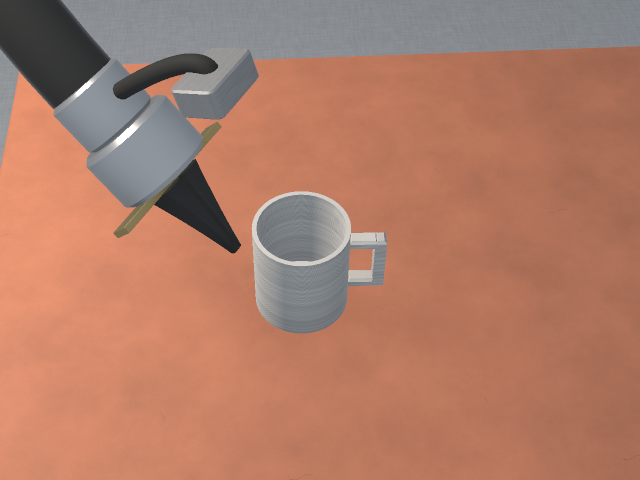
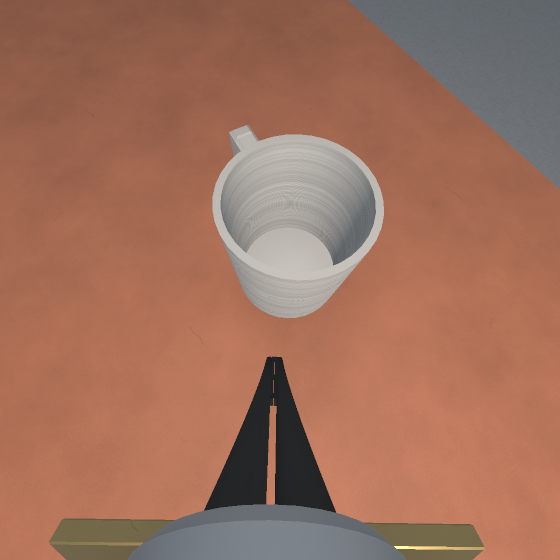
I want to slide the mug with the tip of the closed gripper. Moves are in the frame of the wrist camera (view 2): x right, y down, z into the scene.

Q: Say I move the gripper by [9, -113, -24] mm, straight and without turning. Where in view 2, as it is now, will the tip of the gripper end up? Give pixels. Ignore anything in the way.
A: [290, 159]

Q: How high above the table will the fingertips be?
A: 72 mm

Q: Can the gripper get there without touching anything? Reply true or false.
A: false
